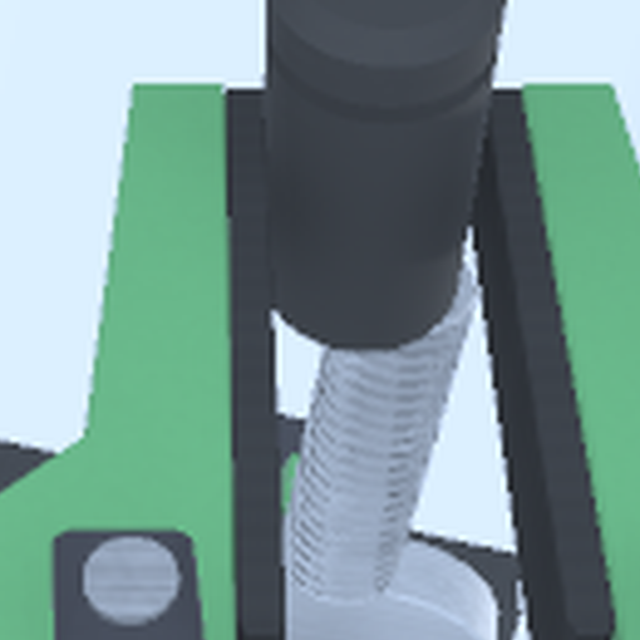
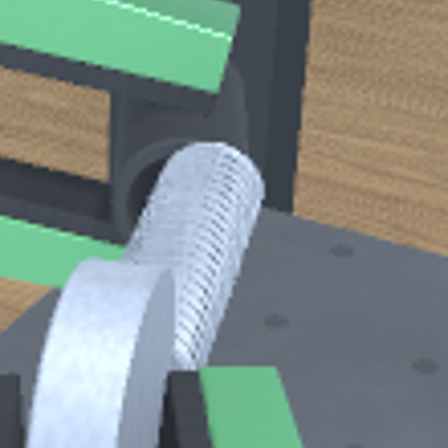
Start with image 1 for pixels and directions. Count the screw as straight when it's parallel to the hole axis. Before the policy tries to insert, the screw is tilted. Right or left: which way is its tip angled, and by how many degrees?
Right, 5 degrees

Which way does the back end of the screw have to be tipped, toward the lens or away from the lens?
Away from the lens

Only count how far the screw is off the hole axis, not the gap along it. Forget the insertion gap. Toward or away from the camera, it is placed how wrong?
Too far away from the camera

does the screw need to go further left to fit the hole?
yes

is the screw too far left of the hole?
no

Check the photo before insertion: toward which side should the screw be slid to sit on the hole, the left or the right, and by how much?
The left, 3 mm
